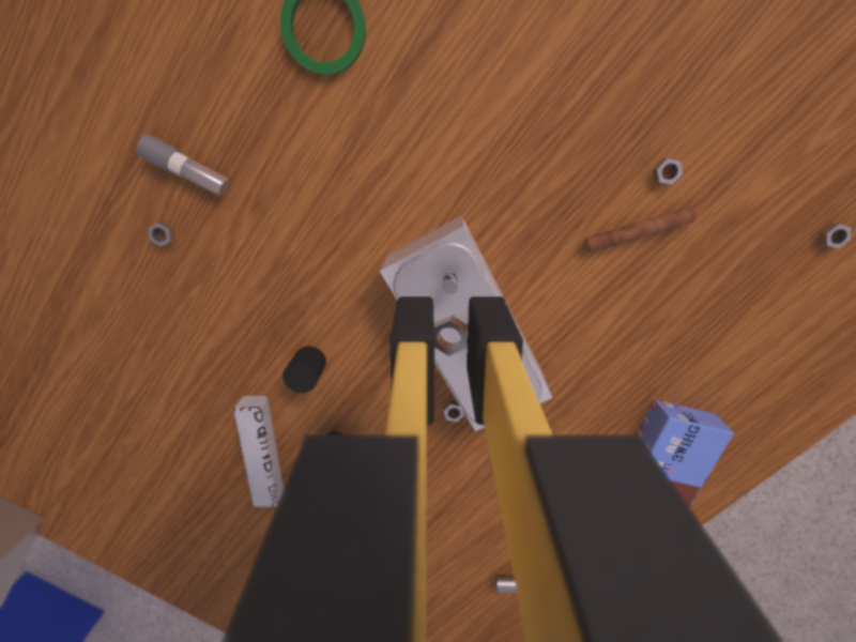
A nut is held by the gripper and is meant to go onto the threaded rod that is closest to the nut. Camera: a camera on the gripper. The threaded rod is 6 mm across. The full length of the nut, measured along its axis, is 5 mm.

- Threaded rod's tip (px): [450, 287]
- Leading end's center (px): [451, 332]
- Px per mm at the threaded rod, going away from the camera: 2.5
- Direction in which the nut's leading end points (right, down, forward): [0.20, -0.34, 0.92]
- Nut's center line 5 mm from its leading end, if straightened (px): [452, 339]
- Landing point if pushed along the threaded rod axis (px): [450, 287]

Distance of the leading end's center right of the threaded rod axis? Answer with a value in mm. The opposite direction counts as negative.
0.0

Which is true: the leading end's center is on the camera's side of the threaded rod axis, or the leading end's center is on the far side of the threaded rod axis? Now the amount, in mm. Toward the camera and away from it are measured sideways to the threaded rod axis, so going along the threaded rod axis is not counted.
Far side, 0.1 mm

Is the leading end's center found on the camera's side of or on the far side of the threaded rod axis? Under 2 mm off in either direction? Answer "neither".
neither

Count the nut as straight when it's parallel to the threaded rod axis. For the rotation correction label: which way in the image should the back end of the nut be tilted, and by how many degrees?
Right, 9°

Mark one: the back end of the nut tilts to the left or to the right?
left

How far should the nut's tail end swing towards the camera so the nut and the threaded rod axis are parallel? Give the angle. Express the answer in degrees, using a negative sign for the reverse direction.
-2
